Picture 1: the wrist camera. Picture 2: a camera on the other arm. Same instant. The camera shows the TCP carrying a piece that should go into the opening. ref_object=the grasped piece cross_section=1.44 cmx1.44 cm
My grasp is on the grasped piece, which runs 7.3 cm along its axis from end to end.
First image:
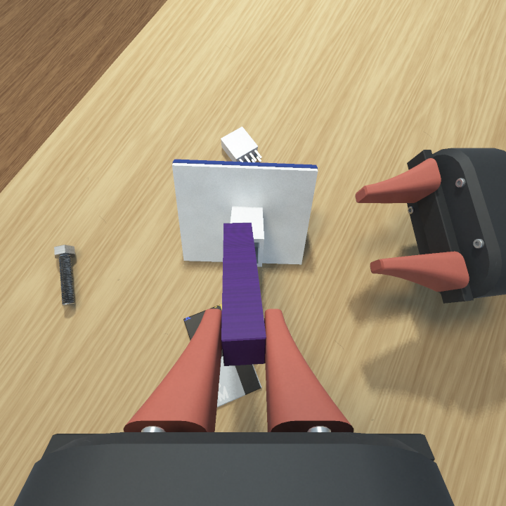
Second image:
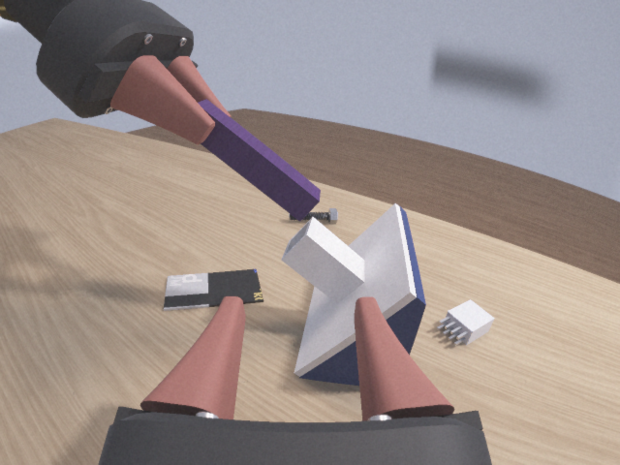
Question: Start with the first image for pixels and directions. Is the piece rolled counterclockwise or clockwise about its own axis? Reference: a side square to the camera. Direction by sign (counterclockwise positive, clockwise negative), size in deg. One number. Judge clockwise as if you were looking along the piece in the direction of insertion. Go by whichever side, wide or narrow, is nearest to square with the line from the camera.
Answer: -1

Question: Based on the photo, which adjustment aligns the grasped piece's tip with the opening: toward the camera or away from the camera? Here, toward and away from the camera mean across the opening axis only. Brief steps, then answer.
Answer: The first image: tip at (238, 234), opening at (245, 252)
The second image: tip at (310, 205), opening at (297, 237)
Let g be the gap along the axis, d the offset away from the first image's camera, and s the offset to the right in the first image
s ≈ -4.8 mm
In the first image it looks -9.8 mm out along the axis: 0.59 g + 0.8 d + 0.02 s = -9.8
In the second image it looks 4.7 mm out along the axis: 0.98 g + 0.09 d - 0.16 s = 4.7
Solving: g = 5.5 mm, d = -16.2 mm
Final answer: Away

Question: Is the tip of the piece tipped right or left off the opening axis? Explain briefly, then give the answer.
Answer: Tip at (238, 234)
50 mm back along its center line: (241, 302)
If it were straight, that would be at (232, 302)
The difference has a component of 8.7 px right
At about 2.54 px/mm, that's 8.7 / 2.54 = 3.4 mm
Its rear end leans asin(3.4 / 50) = 4° that way, so its tip points left
Final answer: Left
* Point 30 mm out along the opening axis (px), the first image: (244, 288)
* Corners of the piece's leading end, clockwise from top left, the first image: (223, 222), (251, 221), (251, 244), (225, 245)
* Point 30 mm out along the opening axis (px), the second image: (250, 199)
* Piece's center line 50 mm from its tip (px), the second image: (230, 141)
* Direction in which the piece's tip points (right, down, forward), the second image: [0.76, 0.59, 0.27]
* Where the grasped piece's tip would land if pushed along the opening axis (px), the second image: (319, 213)
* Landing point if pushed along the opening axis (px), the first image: (238, 228)

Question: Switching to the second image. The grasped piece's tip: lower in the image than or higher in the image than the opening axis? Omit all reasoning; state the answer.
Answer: Higher

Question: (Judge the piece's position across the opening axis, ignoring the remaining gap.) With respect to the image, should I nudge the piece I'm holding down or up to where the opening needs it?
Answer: down

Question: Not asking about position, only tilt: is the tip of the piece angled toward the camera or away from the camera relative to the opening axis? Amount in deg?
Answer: Away, 4°

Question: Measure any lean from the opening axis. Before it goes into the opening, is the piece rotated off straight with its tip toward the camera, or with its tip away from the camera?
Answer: It's rotated with its tip away from the camera.
